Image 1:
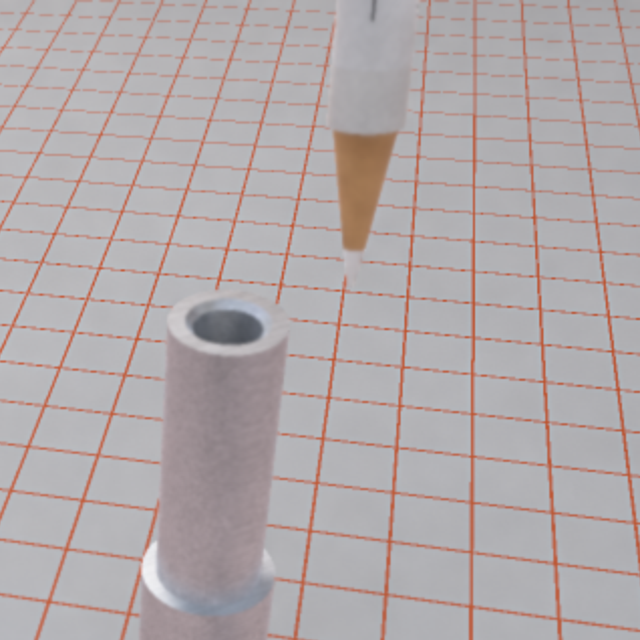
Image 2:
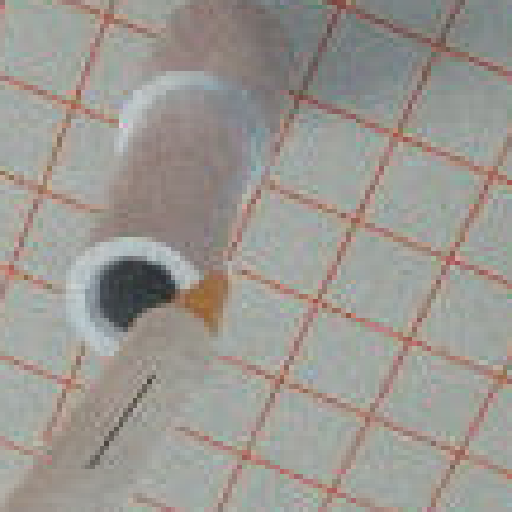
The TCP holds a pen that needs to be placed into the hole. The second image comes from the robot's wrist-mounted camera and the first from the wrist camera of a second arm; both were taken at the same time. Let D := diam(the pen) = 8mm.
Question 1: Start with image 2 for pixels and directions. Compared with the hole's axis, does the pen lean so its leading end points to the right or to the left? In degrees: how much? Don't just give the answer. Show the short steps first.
Leading end at (232, 262)
30 mm back along its center line: (127, 412)
If it were straight, that would be at (186, 424)
The difference has a component of 59.4 px to the left
At about 12.13 px/mm, that's 59.4 / 12.13 = 4.9 mm
Its tail end leans asin(4.9 / 30) = 9° that way, so its leading end points to the right
Answer: 9° right
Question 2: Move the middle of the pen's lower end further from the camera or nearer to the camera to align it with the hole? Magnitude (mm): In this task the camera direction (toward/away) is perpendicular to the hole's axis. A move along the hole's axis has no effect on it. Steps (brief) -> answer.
Image 2: leading end at (232, 262), hole at (136, 302)
Image 1: leading end at (350, 286), hole at (228, 321)
Let g be the gap along the axis, d the offset away from image 2's camera, and s the offset to the right in image 2
s ≈ 7.8 mm
In image 2 it looks -6.7 mm out along the axis: 0.49 g + 0.87 d - 0.03 s = -6.7
In image 1 it looks 4.6 mm out along the axis: 0.85 g - 0.53 s = 4.6
Solving: g = 10.3 mm, d = -13.2 mm
Answer: 13.2 mm further
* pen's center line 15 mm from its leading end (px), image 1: (363, 151)
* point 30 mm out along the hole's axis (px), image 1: (247, 82)
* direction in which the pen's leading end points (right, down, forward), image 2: [0.33, -0.41, 0.85]
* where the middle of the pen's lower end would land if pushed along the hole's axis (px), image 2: (245, 216)
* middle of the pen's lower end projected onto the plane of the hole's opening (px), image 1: (338, 363)
